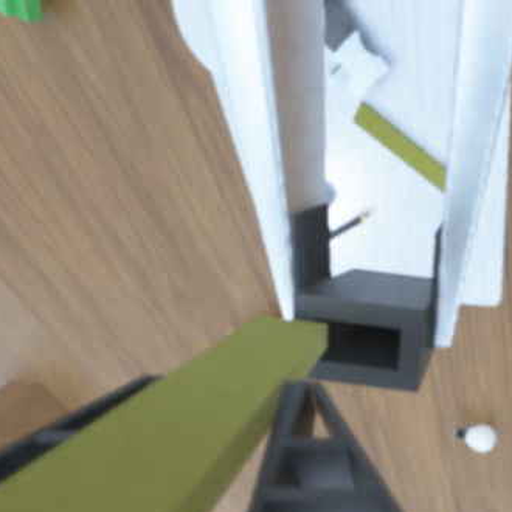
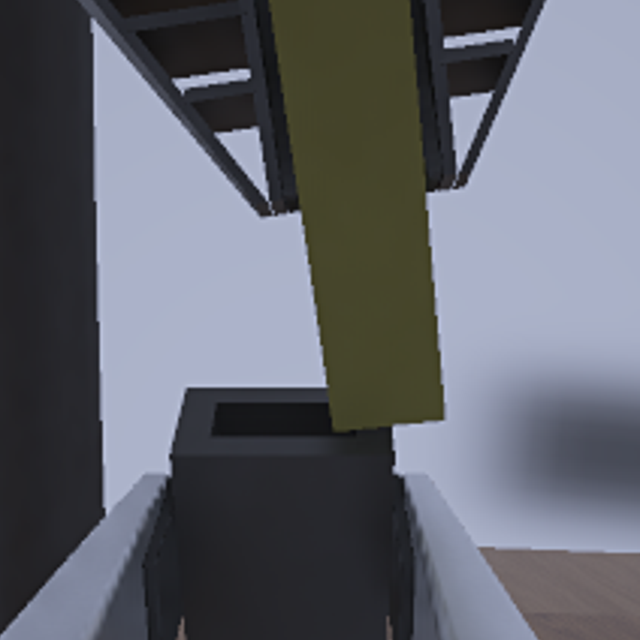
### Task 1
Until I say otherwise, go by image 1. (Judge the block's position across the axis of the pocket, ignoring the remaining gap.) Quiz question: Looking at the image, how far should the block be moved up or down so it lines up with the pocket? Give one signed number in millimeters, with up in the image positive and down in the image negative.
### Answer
-3 mm
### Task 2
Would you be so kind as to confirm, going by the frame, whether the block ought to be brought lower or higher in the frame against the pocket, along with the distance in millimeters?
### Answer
Lower, 3 mm
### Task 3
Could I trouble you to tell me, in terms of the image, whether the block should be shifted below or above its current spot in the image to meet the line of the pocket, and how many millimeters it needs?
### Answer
Below, 3 mm
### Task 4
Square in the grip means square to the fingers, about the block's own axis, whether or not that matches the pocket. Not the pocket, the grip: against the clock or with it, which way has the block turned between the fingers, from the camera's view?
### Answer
with
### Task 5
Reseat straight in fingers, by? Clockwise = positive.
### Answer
-5°
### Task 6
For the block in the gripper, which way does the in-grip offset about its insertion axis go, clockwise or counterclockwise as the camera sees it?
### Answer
clockwise
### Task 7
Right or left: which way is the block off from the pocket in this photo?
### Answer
It's off to the left.
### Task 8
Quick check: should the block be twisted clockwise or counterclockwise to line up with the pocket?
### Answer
counterclockwise
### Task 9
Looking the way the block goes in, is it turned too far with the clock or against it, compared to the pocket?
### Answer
With it
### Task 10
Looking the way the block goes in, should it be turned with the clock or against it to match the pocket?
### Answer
Against it
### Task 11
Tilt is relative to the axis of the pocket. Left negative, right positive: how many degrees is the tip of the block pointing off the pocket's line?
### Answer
-8°
